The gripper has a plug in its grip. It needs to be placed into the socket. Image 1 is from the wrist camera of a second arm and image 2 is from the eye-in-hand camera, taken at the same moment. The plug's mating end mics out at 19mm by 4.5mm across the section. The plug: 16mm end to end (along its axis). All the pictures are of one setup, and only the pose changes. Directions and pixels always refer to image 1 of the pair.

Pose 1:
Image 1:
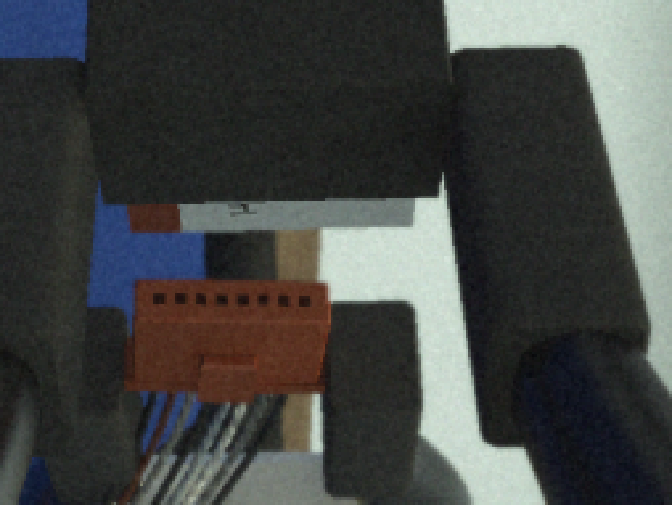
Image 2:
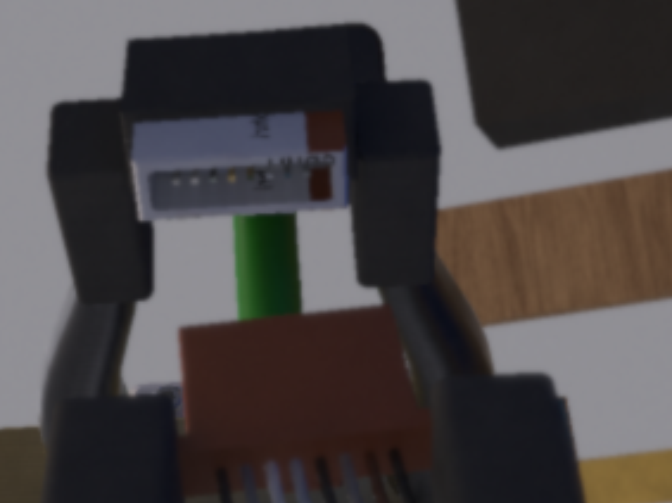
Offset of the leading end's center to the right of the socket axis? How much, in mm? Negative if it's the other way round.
-3.9
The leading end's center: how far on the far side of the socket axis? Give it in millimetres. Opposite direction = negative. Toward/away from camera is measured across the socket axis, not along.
4.2
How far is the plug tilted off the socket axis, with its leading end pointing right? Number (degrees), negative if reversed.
4
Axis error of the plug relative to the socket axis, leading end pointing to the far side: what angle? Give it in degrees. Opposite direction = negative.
0
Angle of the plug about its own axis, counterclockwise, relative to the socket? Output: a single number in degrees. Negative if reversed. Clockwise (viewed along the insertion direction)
0
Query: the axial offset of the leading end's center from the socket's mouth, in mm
29.1 mm

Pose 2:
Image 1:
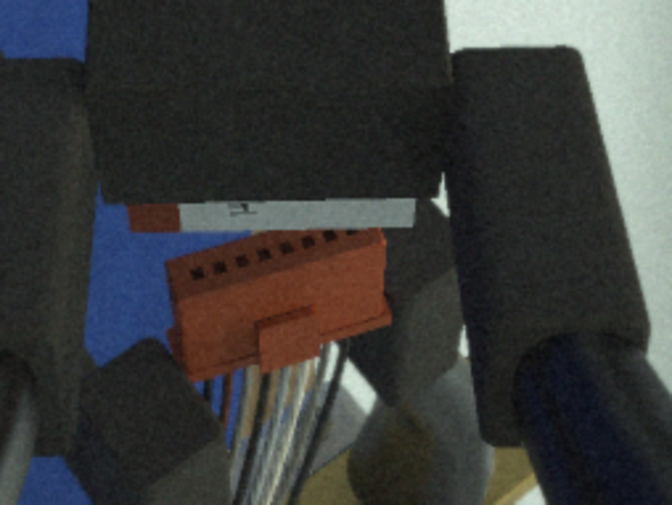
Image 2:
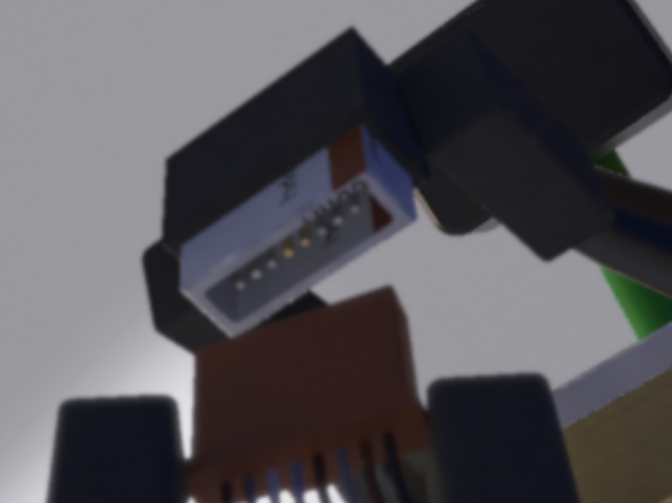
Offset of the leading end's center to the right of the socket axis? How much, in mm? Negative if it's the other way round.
0.3
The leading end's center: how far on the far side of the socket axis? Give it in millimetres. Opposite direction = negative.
0.0
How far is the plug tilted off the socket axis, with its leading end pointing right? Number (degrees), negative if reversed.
-1
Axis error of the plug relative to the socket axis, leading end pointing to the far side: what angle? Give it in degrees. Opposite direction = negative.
0
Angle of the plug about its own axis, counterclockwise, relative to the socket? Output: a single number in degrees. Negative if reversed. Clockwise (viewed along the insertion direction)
-16
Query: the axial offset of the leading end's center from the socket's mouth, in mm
11.2 mm

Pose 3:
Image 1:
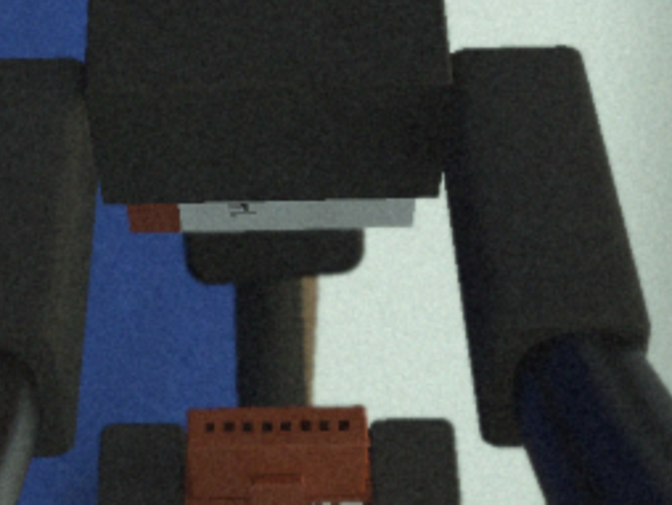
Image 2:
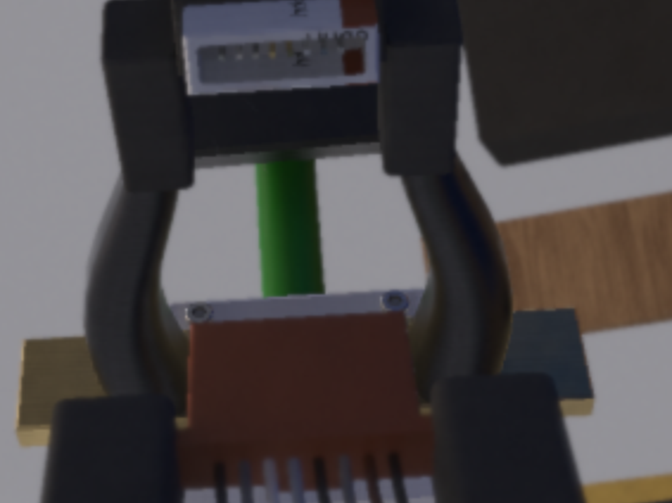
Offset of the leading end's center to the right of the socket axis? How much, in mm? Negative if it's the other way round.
0.0
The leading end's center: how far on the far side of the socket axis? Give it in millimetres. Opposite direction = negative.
0.0
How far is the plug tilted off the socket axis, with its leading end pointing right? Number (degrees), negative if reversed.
0
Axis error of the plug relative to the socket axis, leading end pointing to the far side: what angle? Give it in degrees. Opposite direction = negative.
0
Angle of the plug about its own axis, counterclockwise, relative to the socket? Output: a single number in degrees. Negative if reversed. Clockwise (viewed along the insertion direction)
0
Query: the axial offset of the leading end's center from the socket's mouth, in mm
50.4 mm

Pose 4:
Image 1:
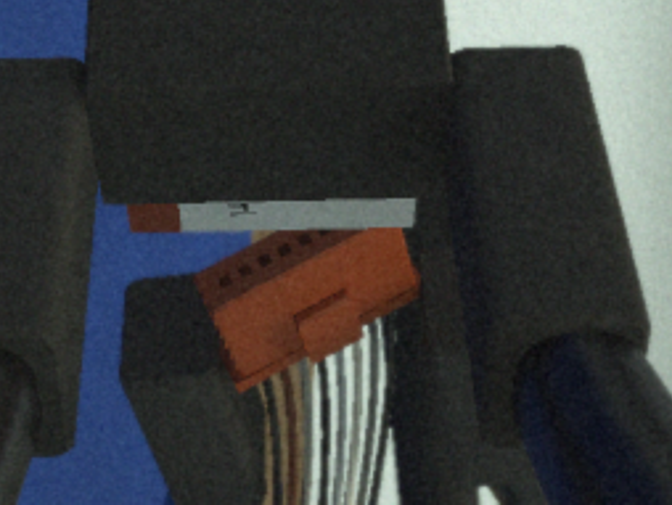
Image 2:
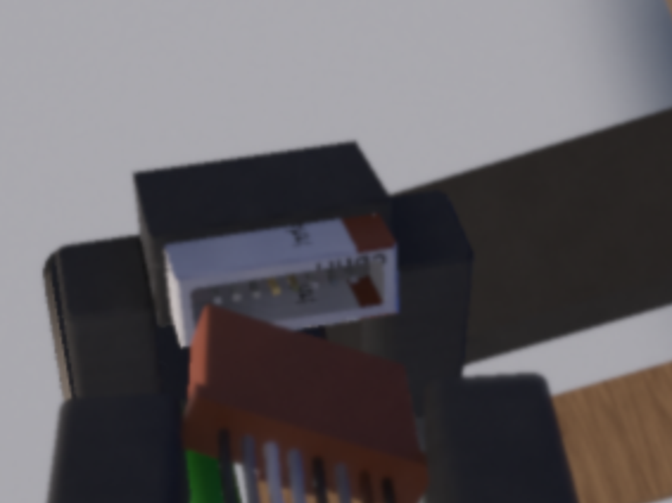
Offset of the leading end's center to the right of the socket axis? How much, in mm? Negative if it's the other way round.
2.0
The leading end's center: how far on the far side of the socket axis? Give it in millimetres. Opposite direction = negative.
3.0
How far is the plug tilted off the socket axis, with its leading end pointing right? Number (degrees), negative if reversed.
-9
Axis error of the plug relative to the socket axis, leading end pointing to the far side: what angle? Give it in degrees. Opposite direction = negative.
0
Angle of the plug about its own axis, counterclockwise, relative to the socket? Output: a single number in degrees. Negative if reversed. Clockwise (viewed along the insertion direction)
-24
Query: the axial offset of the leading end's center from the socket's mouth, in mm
15.8 mm

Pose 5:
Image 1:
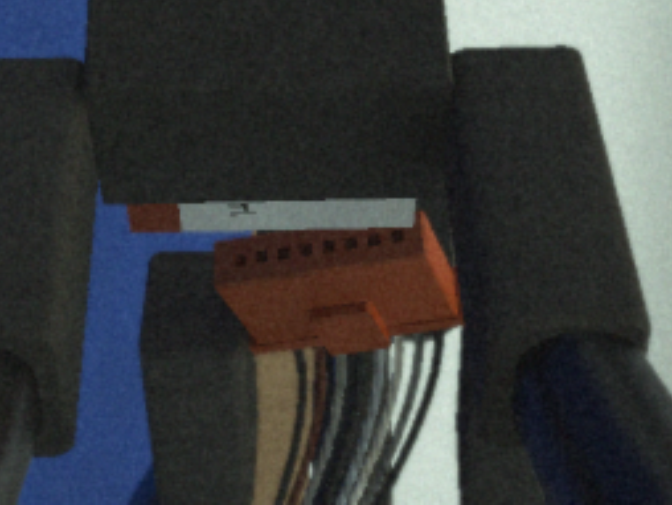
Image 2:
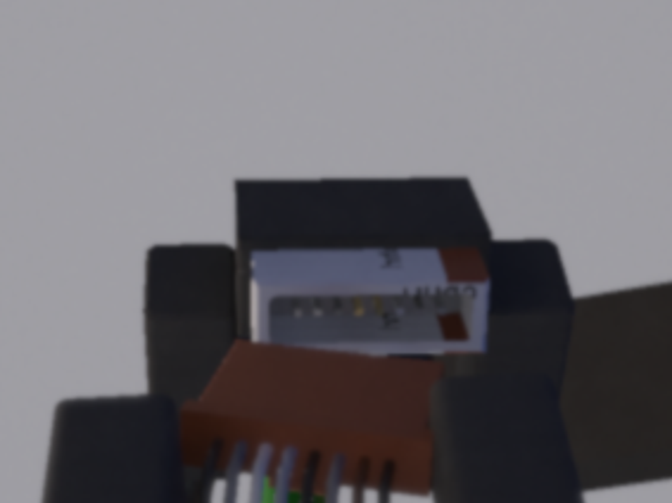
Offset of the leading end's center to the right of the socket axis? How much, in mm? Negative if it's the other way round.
3.9
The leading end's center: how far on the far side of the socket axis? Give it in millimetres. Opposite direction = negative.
0.0
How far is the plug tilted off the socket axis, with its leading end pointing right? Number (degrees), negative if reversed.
-15
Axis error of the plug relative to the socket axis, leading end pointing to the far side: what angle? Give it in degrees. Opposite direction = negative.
-4
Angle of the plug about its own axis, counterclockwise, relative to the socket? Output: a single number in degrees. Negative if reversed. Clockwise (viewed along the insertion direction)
-1
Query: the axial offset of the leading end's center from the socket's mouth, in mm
10.5 mm
